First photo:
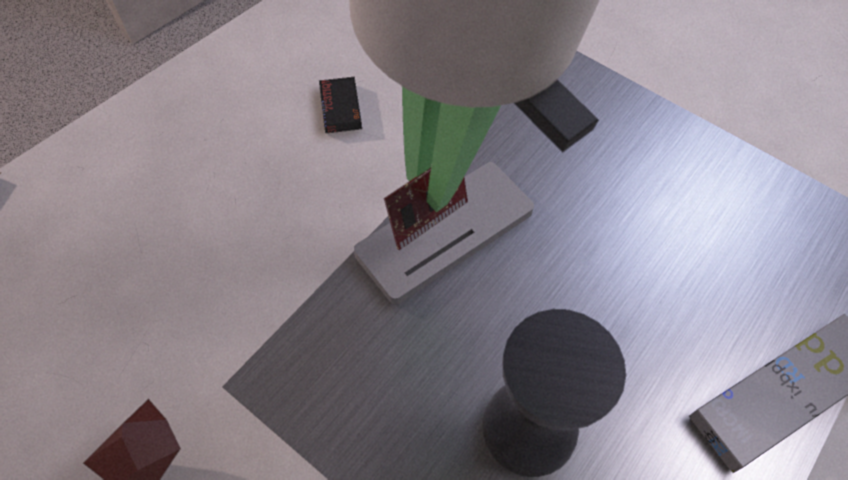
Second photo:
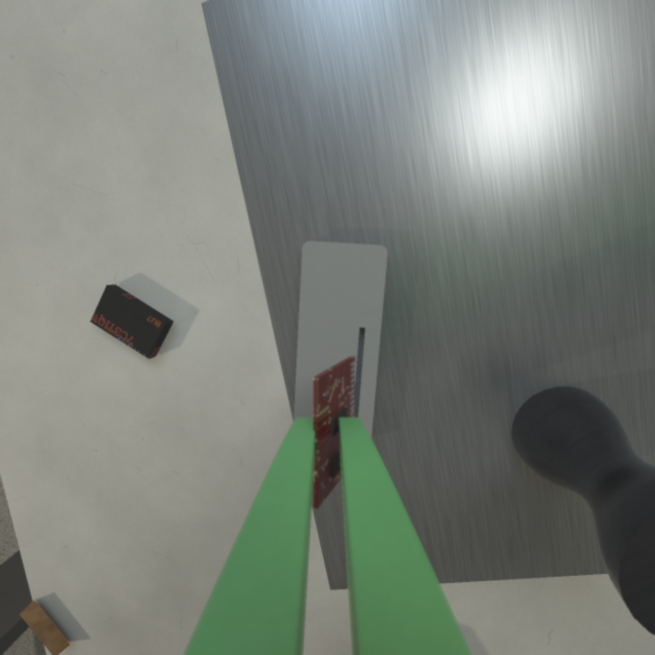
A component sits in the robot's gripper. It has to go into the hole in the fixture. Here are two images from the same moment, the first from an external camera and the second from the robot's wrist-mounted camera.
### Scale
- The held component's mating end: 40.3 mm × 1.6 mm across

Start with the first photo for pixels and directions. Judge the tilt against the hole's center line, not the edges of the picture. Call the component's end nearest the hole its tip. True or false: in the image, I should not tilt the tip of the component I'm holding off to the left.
False
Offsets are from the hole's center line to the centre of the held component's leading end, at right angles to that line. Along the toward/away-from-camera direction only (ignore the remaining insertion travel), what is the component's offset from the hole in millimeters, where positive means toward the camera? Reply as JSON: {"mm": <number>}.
{"mm": 3.1}
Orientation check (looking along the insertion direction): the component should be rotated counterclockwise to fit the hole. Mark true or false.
False
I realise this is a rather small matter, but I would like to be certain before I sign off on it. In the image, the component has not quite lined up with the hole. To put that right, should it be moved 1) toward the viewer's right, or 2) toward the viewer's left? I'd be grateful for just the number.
1
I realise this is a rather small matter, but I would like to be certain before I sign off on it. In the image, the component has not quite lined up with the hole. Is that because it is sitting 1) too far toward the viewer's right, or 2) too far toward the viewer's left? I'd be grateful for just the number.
2
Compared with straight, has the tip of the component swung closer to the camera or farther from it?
closer
